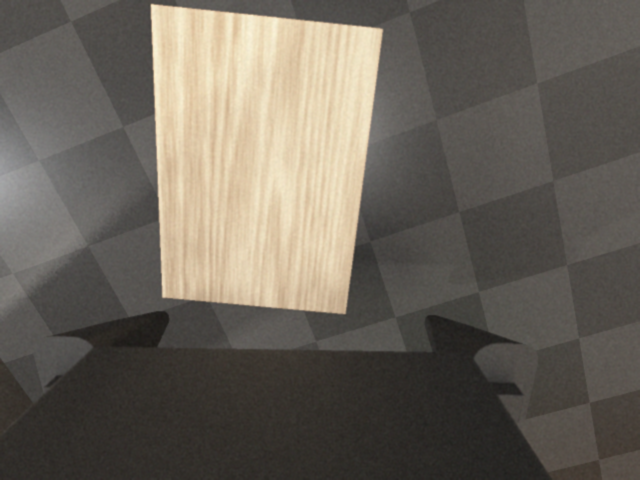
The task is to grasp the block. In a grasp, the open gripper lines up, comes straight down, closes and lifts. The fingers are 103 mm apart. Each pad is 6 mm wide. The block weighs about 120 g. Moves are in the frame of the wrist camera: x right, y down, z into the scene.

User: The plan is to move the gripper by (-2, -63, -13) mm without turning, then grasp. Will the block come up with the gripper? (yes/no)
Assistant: yes

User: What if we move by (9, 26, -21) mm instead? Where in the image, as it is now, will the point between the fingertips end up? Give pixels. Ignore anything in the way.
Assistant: (319, 410)

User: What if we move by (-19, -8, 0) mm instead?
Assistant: (248, 300)

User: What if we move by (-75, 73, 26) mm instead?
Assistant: (143, 460)

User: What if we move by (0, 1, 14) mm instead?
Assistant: (298, 315)
